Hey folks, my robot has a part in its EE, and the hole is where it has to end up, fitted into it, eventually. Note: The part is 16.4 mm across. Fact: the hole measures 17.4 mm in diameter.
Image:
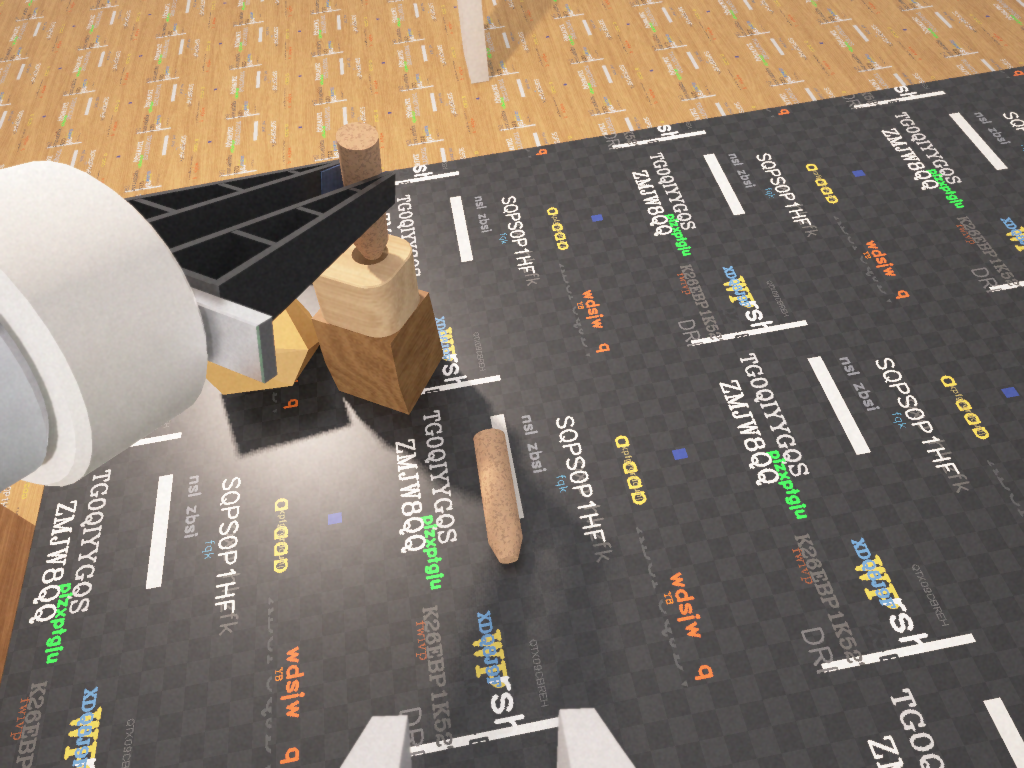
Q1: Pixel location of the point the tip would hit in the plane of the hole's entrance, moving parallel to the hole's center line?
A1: (372, 254)
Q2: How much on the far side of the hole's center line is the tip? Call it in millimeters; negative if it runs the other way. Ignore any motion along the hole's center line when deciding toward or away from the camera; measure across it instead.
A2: -1.3
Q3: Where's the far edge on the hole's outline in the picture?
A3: (367, 241)
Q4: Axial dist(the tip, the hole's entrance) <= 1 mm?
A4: yes
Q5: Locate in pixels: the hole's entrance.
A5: (370, 253)
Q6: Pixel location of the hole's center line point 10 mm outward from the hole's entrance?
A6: (366, 235)
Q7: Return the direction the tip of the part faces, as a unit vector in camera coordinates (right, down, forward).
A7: [-0.08, 0.53, 0.85]
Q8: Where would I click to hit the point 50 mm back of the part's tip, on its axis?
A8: (361, 169)
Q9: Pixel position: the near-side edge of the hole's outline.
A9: (372, 264)
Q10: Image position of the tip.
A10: (372, 252)
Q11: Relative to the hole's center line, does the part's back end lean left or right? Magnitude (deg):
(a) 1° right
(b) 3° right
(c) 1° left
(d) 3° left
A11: b
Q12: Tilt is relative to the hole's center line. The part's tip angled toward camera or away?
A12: away
